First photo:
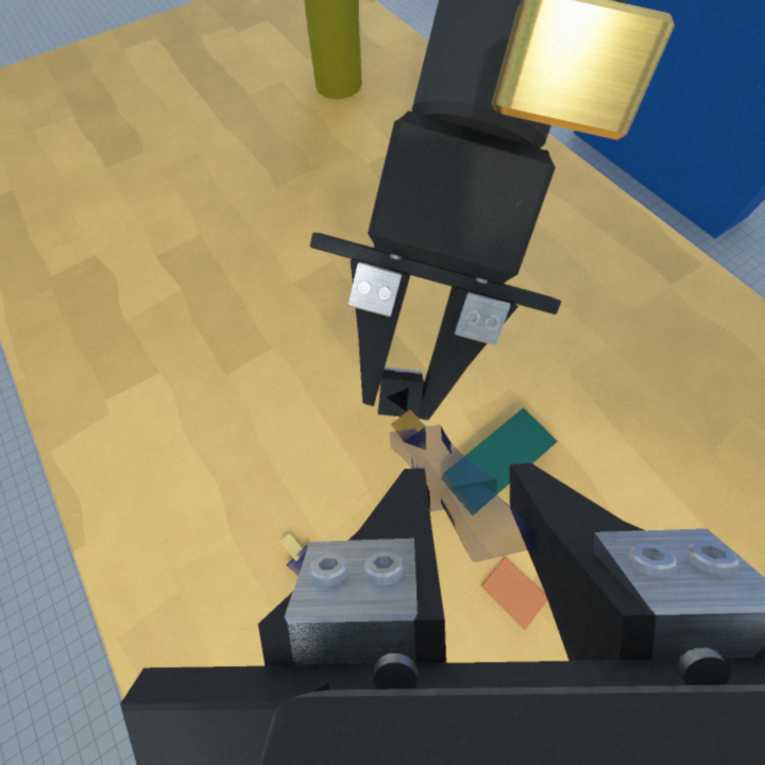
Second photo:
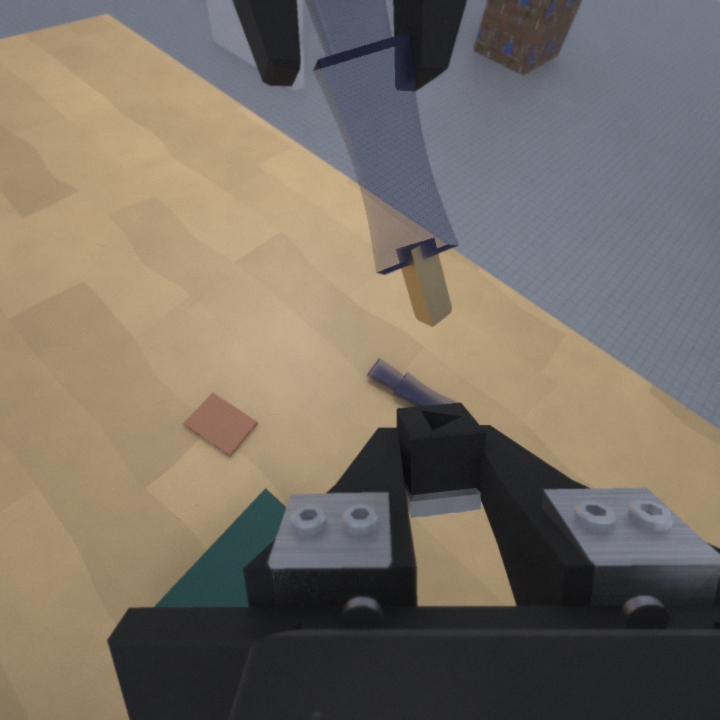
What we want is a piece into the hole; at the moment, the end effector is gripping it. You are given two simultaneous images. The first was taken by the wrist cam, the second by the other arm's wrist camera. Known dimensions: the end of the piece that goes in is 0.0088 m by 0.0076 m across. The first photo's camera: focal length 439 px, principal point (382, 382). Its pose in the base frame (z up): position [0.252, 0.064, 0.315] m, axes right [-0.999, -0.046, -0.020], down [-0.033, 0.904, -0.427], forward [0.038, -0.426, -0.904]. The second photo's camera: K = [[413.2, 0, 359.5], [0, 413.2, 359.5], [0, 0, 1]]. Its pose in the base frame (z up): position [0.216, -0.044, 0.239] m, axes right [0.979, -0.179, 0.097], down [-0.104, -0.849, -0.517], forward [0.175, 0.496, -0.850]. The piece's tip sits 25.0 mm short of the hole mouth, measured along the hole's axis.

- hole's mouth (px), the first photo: (400, 398)
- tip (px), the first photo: (403, 421)
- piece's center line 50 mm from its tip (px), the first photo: (458, 488)
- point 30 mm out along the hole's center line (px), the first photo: (399, 423)
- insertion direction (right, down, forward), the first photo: [0.04, -0.25, 0.97]
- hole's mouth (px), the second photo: (438, 418)
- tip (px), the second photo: (433, 320)
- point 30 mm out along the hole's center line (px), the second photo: (441, 298)
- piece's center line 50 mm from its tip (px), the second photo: (366, 74)
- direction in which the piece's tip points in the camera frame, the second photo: [0.31, 0.88, 0.36]
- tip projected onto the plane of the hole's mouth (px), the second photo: (431, 417)
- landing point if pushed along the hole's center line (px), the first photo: (403, 401)
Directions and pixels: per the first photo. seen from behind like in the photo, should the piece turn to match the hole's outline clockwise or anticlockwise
clockwise
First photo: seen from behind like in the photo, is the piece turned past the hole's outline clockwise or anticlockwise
anticlockwise
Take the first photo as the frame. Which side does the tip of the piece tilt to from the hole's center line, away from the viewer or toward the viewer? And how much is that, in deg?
toward, 1°
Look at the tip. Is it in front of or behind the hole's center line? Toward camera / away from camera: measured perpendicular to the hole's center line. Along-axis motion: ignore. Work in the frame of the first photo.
behind
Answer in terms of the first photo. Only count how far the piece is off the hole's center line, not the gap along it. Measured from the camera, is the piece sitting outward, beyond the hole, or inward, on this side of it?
Outward
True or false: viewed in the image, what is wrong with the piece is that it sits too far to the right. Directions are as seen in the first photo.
True
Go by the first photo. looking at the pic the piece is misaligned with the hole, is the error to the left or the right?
to the right
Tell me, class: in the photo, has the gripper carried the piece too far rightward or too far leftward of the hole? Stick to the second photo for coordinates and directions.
It has carried it too far leftward.
